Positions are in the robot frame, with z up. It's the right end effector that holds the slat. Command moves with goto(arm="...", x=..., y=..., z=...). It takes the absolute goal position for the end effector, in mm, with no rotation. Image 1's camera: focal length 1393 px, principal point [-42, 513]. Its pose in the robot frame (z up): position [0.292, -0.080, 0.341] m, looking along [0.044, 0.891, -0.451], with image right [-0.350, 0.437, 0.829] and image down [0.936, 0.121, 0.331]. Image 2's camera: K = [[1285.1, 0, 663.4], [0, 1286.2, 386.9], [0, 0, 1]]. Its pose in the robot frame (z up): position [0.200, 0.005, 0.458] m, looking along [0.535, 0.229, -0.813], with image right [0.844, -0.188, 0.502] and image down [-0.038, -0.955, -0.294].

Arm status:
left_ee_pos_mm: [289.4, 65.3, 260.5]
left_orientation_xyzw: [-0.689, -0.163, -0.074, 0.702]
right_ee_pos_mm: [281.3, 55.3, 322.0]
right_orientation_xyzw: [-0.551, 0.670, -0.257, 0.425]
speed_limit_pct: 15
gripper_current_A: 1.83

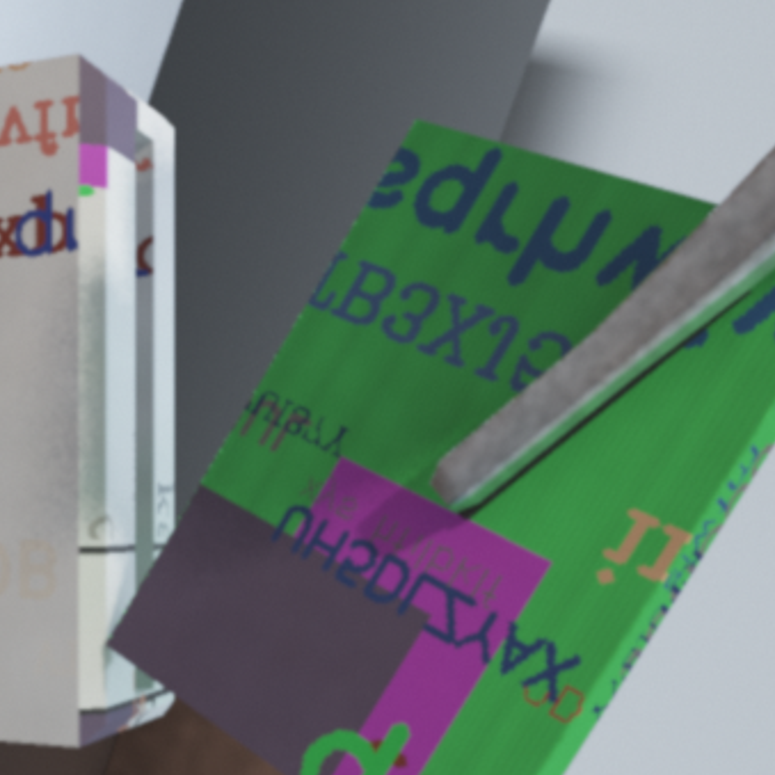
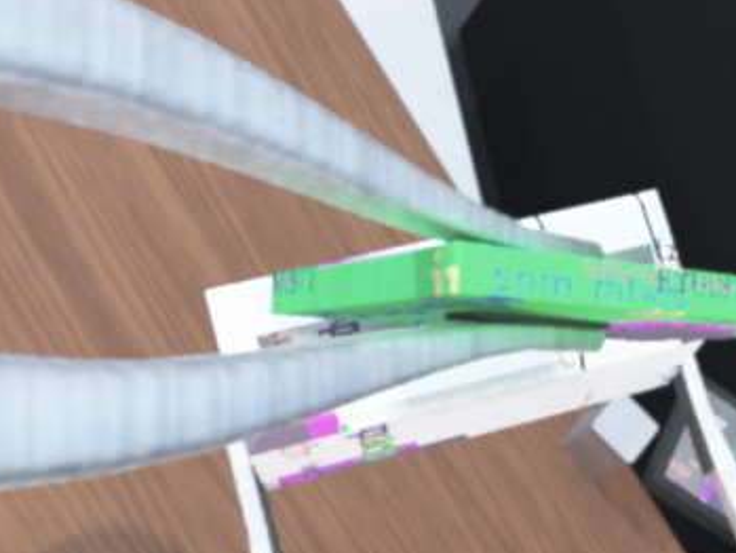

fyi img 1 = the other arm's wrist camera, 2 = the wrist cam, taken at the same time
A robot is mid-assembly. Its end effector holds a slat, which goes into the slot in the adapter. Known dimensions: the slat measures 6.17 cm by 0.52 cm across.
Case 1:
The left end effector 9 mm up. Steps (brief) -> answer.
Now at [289.4, 65.3, 260.5]
Move by [0.0, 0.0, 9.0]
x: 289.4 + 0.0 = 289.4
y: 65.3 + 0.0 = 65.3
z: 260.5 + 9.0 = 269.5
Answer: goto(arm="left", x=289.4, y=65.3, z=269.5)
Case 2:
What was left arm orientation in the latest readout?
[-0.689, -0.163, -0.074, 0.702]
